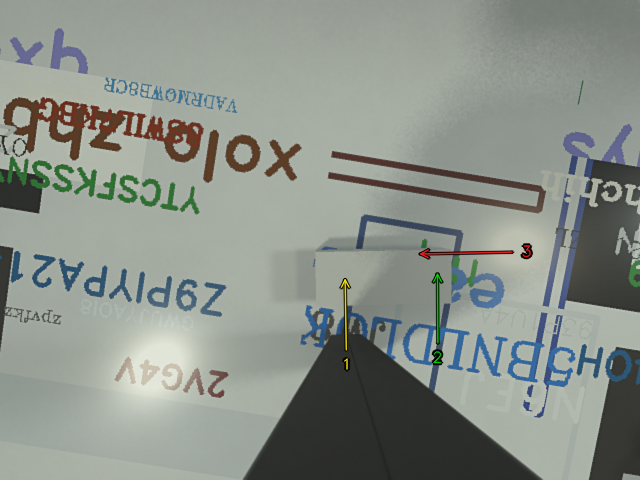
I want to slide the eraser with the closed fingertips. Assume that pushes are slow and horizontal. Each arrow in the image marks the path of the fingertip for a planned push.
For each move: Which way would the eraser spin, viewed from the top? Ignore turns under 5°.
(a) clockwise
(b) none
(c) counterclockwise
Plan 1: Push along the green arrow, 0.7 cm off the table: c
